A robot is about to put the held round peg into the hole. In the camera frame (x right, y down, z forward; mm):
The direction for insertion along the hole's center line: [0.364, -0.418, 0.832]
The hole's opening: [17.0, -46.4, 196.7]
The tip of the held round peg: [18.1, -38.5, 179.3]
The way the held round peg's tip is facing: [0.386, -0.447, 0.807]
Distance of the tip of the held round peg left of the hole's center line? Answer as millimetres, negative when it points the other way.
-8.0
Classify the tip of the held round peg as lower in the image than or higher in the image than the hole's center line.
higher
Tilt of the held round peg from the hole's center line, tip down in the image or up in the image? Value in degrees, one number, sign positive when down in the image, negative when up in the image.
-2.2
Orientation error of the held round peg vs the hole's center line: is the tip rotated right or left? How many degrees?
1.4° right
